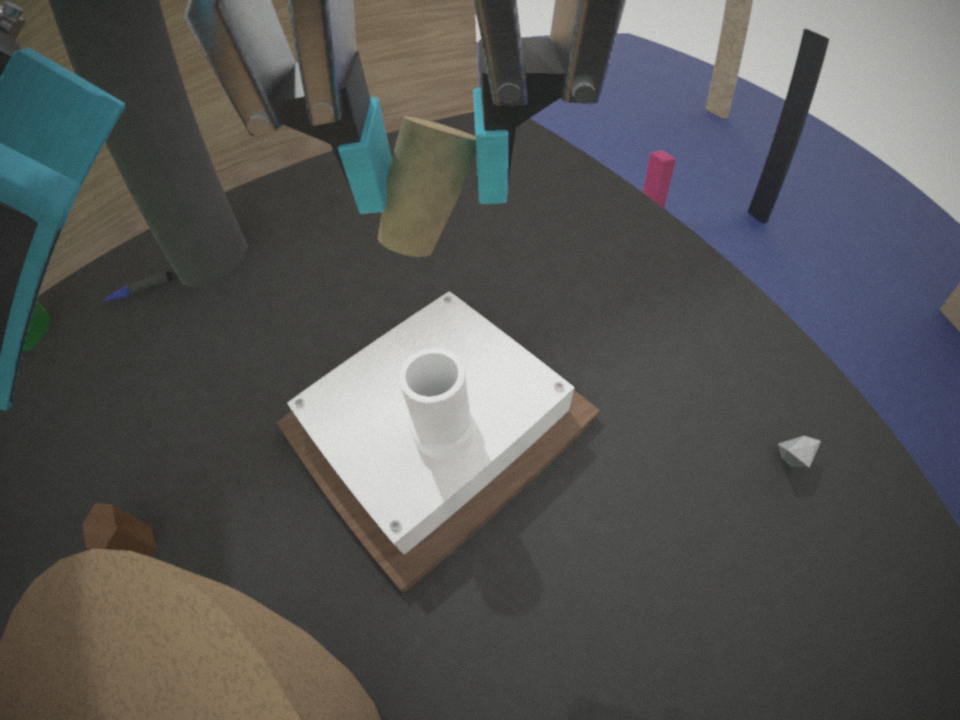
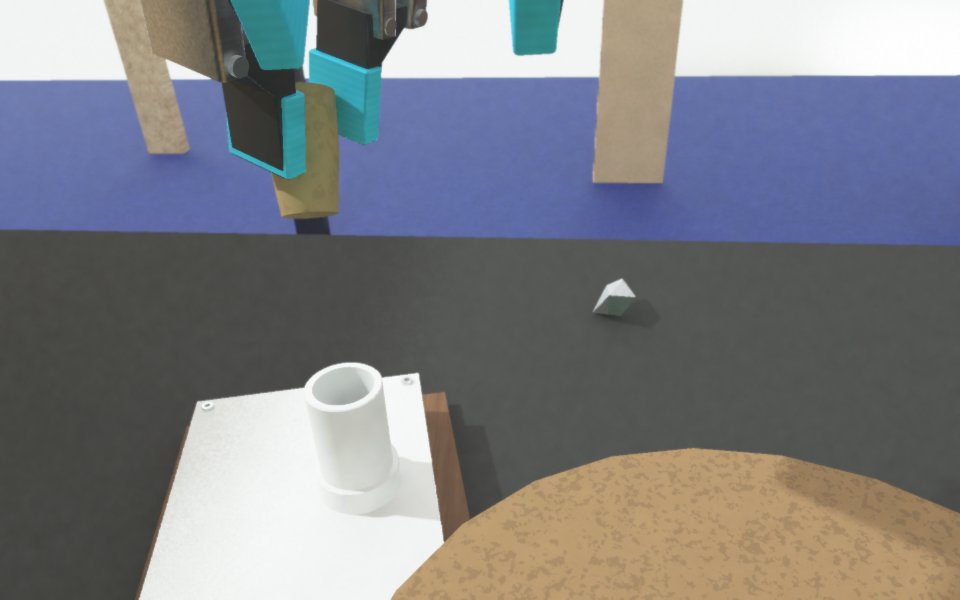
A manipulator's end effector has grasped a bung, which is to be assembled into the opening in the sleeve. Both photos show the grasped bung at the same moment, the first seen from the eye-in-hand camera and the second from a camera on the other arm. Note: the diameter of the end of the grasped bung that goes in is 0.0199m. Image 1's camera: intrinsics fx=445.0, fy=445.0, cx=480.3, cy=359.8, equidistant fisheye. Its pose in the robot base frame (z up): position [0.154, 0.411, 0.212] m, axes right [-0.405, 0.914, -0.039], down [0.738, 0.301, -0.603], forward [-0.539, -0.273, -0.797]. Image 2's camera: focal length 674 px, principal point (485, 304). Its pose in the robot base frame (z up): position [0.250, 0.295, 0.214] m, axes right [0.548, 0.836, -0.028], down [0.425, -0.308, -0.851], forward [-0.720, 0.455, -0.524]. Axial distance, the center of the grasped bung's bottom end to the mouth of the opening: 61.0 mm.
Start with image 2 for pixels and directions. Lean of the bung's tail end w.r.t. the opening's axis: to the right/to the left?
right

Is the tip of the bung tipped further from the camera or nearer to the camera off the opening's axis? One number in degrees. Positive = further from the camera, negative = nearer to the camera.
-29.1

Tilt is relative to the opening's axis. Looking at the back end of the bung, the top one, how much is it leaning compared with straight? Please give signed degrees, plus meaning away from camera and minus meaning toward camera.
+29.1°

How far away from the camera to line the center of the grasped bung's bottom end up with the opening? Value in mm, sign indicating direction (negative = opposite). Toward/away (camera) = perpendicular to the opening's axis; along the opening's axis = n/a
-0.8
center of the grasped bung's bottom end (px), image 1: (405, 244)
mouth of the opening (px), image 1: (431, 374)
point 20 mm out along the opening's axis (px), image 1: (424, 340)
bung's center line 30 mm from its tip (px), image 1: (437, 142)
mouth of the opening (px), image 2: (343, 385)
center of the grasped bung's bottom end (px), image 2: (310, 215)
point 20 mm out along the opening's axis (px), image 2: (334, 335)
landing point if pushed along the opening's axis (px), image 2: (340, 384)
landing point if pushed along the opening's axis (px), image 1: (431, 371)

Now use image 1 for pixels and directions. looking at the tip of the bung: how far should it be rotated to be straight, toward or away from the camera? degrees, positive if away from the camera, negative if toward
+14.6°

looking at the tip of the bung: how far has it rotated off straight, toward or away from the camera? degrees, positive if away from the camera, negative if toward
-14.6°

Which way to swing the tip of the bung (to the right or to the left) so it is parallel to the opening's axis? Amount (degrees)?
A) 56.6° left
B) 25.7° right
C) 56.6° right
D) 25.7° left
B

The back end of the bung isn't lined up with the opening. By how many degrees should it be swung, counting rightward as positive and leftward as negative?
-25.7°
